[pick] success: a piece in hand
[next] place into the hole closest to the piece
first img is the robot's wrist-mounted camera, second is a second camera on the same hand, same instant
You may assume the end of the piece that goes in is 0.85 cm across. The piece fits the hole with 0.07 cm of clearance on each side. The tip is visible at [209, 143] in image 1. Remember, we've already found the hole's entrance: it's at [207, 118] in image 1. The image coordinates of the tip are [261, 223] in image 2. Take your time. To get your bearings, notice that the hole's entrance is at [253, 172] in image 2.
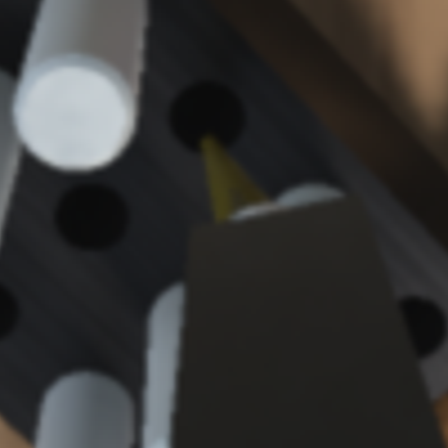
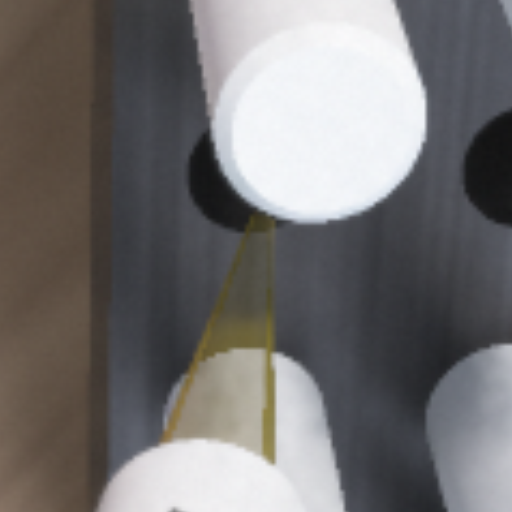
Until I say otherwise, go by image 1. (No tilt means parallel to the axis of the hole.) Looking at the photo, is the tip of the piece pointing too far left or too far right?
It's pointing too far left.

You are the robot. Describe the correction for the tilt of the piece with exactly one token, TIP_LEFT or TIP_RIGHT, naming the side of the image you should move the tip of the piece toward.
TIP_RIGHT

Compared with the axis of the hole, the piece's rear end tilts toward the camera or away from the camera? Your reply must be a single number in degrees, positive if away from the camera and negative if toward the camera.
-5

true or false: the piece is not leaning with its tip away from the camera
false

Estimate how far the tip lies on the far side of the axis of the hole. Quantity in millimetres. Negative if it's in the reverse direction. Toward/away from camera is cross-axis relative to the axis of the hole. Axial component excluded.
0

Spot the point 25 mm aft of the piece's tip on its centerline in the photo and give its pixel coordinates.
[239, 206]

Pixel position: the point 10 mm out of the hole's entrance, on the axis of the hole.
[207, 146]

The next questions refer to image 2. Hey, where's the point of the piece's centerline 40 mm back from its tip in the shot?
[208, 500]

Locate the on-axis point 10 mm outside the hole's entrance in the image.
[264, 230]

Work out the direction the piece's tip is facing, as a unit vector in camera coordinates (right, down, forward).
[0.18, -0.55, 0.81]

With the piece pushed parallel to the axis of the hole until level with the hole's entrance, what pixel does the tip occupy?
[251, 170]

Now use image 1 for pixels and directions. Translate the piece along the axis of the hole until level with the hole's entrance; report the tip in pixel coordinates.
[208, 117]
